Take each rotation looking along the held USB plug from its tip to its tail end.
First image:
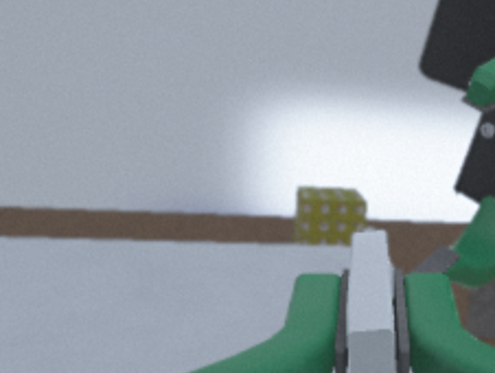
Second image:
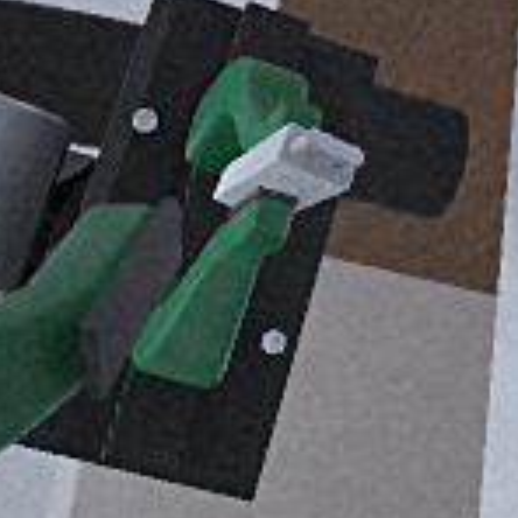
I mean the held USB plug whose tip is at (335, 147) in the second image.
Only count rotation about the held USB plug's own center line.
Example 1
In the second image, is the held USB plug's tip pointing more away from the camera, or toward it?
Toward
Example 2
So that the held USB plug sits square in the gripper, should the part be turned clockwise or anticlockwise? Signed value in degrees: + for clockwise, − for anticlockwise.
-5
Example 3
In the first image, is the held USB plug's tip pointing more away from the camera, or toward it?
Away
